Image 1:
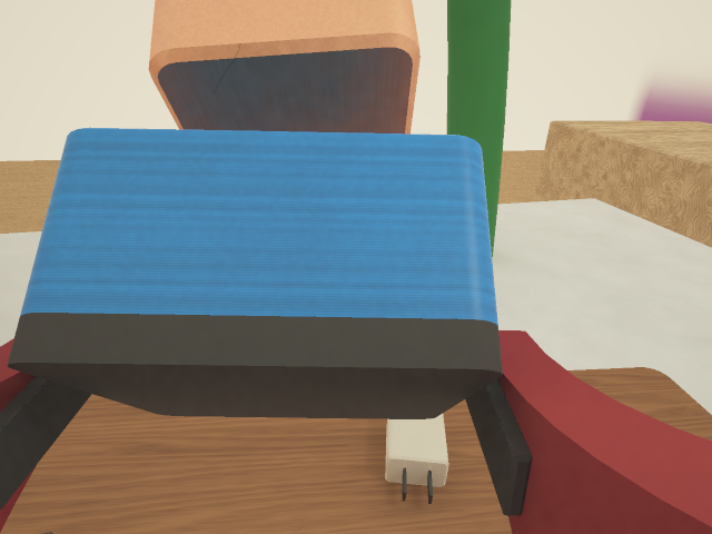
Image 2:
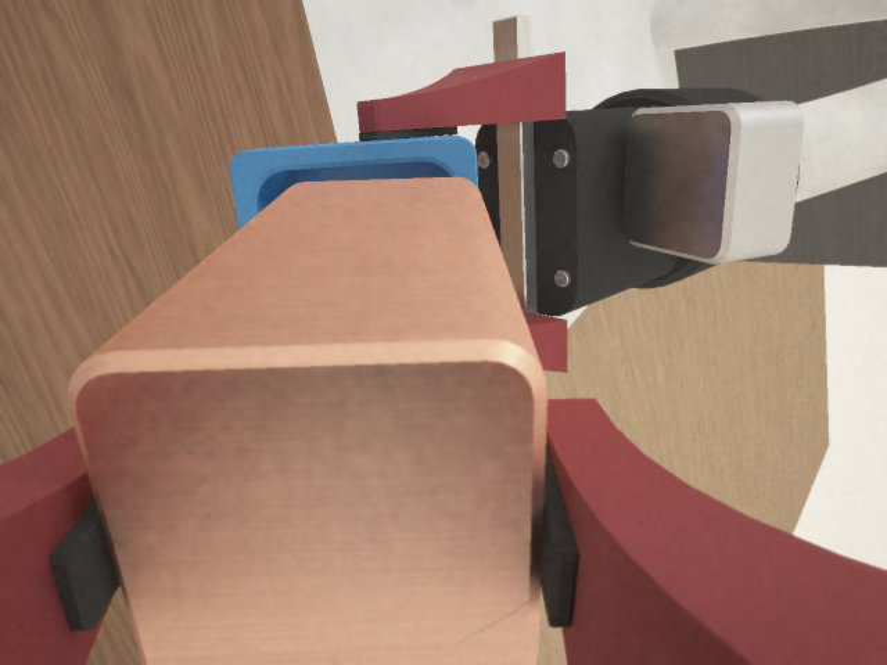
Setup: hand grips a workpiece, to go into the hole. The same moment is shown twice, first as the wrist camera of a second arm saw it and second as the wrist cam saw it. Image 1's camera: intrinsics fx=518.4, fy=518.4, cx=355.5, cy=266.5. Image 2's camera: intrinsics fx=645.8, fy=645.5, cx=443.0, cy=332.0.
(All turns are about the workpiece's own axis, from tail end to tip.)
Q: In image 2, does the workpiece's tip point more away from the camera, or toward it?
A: away
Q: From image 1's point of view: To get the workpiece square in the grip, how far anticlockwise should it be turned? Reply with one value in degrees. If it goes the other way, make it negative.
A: 2
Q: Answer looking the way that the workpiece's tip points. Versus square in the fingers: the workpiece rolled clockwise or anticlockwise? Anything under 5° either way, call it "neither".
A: neither
